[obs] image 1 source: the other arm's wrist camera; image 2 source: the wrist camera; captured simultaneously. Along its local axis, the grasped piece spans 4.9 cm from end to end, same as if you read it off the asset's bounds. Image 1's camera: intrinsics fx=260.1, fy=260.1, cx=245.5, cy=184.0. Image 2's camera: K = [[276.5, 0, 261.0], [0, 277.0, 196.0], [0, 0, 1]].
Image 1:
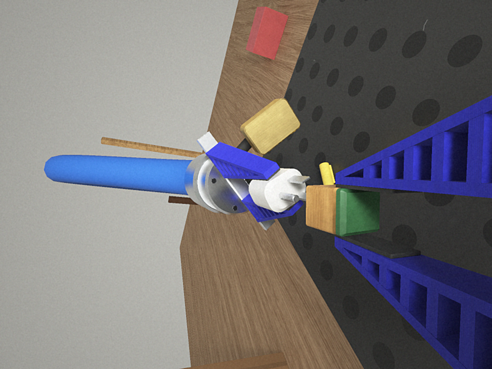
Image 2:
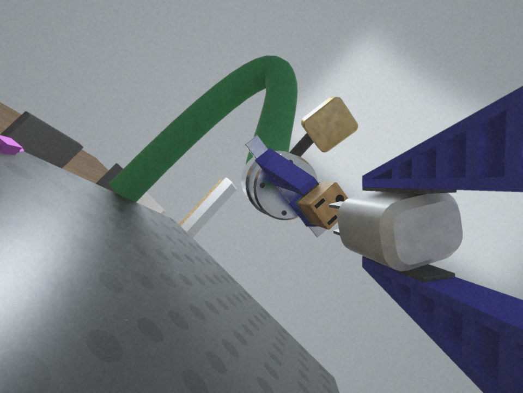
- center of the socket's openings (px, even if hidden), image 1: [323, 204]
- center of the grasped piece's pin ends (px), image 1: [303, 193]
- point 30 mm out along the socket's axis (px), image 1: [289, 198]
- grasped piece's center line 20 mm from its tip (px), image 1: [286, 190]
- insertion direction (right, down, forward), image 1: [0.40, 0.05, -0.92]
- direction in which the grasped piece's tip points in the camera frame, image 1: [0.38, 0.08, -0.92]
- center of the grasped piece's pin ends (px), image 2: [346, 214]
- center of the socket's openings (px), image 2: [332, 206]
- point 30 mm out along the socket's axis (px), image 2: [364, 211]
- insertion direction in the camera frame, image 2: [-0.26, -0.05, 0.96]
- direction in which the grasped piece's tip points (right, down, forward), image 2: [-0.23, -0.04, 0.97]
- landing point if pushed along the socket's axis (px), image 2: [321, 209]
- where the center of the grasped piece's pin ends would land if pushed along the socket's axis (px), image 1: [334, 198]
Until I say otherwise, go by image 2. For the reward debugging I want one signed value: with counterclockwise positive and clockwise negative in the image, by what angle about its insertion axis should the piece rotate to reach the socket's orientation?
28.2°
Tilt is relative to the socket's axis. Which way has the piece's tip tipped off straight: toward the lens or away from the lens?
Away from the lens, by 1.9°.
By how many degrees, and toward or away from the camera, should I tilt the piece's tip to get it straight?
1.9 degrees, toward the camera.
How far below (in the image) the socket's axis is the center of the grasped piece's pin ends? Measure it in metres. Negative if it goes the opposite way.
+0.0033
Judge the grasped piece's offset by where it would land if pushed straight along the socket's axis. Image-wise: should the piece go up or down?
Up
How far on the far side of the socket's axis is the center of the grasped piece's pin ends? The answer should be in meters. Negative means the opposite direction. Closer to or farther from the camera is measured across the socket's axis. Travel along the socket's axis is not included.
-0.0064
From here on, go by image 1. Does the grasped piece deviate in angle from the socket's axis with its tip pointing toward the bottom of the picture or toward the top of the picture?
down
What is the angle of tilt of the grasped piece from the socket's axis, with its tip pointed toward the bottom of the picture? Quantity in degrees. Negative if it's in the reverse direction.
+1.7
